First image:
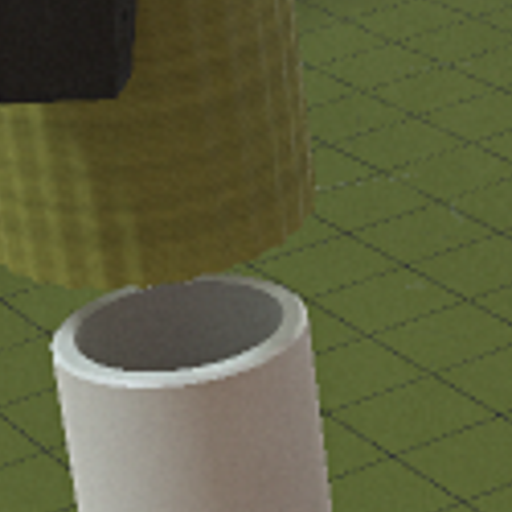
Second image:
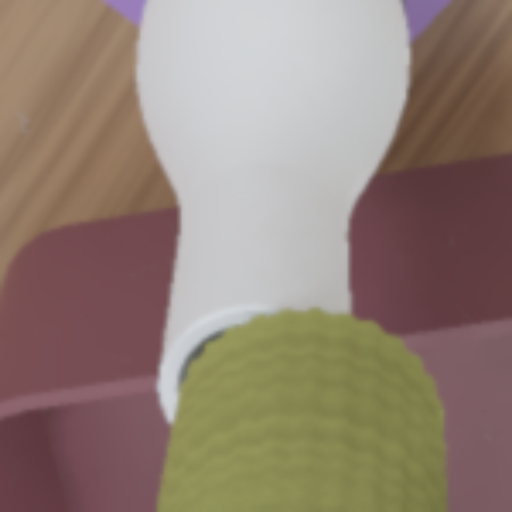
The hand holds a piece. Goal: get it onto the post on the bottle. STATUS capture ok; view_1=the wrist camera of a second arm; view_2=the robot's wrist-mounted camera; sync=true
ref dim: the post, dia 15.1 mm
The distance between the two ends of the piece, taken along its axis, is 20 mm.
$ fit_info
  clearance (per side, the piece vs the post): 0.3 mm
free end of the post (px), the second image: (255, 390)
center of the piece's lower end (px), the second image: (309, 421)
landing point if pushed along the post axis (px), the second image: (309, 369)
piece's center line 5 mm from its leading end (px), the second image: (305, 474)
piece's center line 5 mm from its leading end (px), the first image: (138, 134)
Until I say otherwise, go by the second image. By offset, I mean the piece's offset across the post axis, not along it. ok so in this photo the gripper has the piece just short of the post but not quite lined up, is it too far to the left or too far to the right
too far to the right
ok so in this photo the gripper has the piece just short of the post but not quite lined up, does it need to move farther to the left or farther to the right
farther to the left
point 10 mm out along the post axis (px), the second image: (250, 491)
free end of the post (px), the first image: (179, 325)
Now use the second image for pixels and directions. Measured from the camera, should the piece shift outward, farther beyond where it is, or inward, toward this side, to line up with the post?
Outward
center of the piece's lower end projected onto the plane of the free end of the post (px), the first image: (162, 296)
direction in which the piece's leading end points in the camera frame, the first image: [0.10, 0.88, 0.47]
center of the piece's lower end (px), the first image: (149, 212)
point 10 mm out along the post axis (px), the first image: (155, 165)
